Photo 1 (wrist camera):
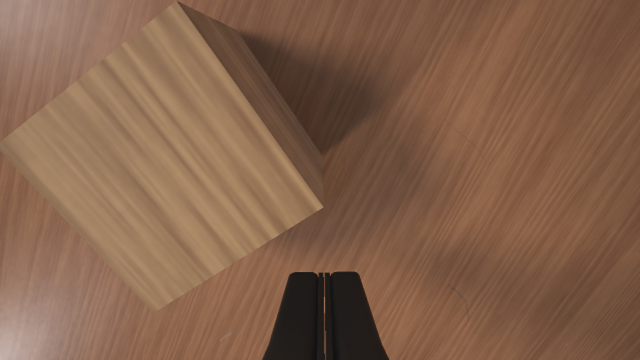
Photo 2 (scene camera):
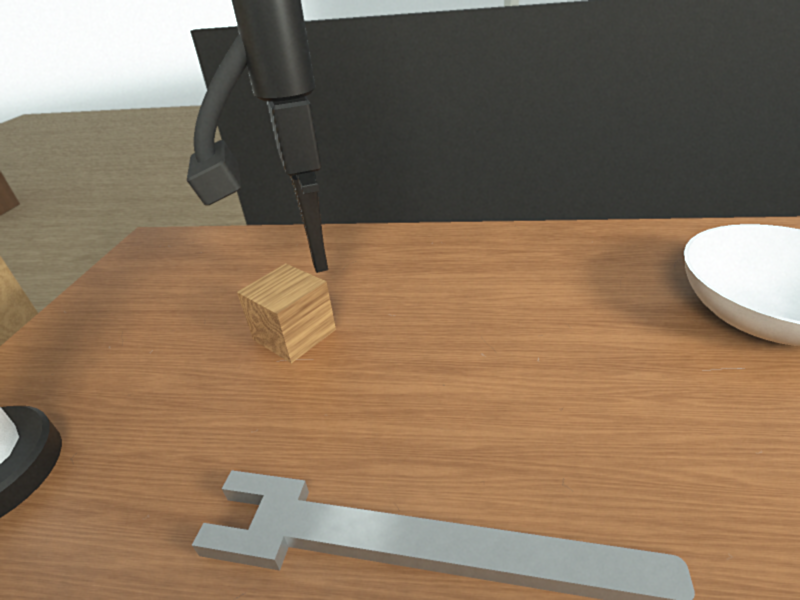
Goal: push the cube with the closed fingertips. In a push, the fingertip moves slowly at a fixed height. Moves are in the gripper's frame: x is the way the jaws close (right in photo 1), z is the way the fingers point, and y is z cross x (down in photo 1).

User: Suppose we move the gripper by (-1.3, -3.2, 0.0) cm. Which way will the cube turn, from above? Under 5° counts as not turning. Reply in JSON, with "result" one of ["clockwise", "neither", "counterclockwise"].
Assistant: {"result": "counterclockwise"}

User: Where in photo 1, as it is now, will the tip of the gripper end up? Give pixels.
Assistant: (270, 182)

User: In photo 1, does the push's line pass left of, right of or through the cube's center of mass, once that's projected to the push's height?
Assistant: Right of it
